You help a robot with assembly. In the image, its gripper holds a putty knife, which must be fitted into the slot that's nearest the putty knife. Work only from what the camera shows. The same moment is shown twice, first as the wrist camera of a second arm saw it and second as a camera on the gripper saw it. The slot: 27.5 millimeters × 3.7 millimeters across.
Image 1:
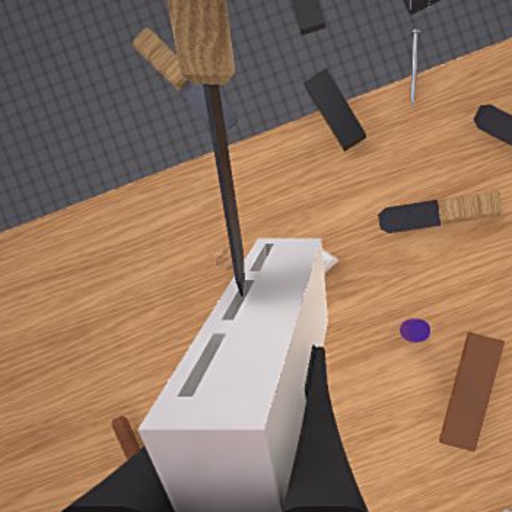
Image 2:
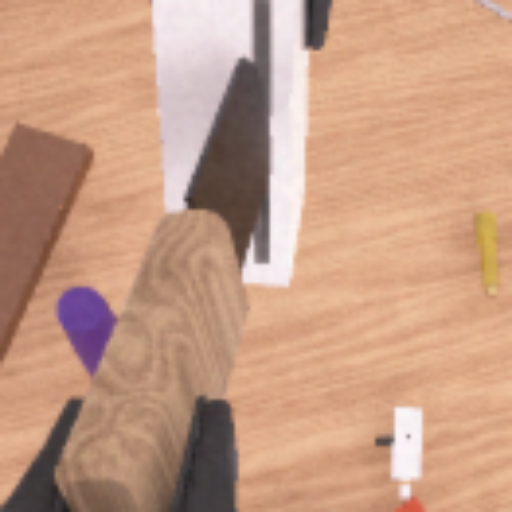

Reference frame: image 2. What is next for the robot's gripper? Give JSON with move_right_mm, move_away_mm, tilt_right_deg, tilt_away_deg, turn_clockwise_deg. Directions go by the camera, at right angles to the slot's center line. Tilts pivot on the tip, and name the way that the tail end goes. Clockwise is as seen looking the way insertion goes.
{"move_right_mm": -1.6, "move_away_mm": -6.4, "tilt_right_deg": 2, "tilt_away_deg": -1, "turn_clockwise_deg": 12}

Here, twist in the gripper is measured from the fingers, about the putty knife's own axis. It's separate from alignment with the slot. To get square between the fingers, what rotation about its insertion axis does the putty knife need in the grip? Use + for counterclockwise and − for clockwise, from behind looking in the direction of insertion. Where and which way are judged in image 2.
-7°

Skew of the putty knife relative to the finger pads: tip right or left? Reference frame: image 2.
Right

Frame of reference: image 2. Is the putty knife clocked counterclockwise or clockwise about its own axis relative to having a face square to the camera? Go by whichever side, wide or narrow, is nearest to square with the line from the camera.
Counterclockwise
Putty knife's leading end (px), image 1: (243, 286)
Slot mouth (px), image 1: (239, 298)
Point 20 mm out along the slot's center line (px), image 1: (226, 240)
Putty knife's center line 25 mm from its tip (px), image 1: (231, 213)
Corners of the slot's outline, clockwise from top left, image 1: (244, 280), (254, 280), (233, 320), (220, 320)
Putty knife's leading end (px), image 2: (261, 98)
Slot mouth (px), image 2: (261, 65)
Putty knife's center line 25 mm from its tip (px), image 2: (241, 159)
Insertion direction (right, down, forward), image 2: [0.01, -0.67, 0.74]
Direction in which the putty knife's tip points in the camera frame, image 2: [0.05, -0.67, 0.74]
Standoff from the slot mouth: 1.1 mm
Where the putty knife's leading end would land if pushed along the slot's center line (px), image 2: (262, 95)
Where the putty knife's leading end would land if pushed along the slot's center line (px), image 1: (243, 289)
